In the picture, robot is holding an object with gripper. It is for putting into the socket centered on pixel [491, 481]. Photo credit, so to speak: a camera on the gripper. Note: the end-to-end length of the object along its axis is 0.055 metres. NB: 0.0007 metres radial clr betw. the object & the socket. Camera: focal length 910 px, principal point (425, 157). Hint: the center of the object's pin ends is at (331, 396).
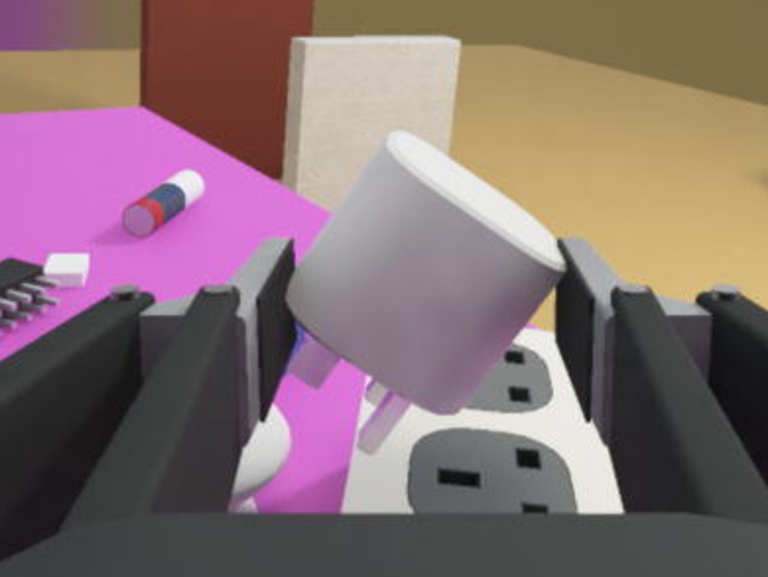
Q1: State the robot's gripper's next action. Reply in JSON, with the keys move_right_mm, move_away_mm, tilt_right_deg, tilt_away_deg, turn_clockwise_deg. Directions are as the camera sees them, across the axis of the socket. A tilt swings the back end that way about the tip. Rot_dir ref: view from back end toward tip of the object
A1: {"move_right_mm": 37.5, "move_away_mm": 9.9, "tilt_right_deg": -29, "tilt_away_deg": -6, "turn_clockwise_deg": 0}

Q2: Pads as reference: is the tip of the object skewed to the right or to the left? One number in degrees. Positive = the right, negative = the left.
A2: -35
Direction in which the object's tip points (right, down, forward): [-0.57, 0.81, 0.15]
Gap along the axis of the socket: 22.7 mm
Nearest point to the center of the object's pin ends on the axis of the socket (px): (502, 393)
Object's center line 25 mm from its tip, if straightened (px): (340, 289)
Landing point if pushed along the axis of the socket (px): (324, 488)
